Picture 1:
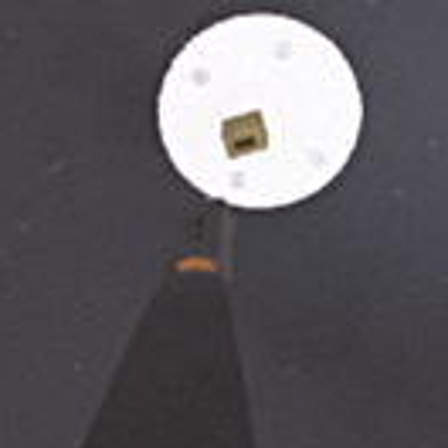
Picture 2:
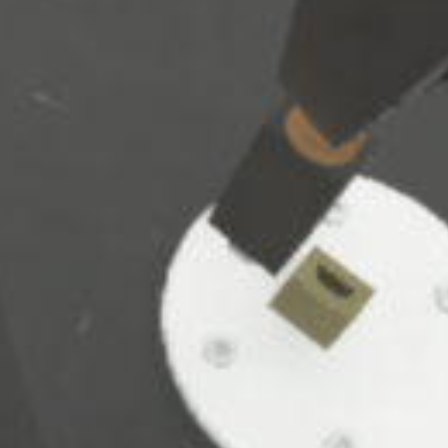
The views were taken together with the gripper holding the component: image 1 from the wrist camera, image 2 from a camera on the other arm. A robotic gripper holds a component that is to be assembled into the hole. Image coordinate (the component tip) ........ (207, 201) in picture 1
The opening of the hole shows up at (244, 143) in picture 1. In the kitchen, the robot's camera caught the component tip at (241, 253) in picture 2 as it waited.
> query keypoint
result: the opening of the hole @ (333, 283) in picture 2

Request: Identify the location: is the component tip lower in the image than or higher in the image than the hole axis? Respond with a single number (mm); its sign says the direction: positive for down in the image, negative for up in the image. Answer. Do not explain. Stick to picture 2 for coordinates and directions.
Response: -1.6
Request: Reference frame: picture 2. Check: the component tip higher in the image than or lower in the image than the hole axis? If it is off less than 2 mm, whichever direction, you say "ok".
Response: ok
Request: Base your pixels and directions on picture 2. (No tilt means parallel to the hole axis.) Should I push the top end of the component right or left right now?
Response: Left
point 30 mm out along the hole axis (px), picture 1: (244, 191)
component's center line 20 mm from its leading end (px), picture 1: (202, 234)
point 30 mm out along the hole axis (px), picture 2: (397, 209)
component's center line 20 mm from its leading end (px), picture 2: (278, 198)
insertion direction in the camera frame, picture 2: [-0.04, 0.45, 0.89]
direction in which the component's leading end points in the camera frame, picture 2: [-0.07, 0.48, 0.88]
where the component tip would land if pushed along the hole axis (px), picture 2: (229, 272)
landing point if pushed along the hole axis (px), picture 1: (208, 188)
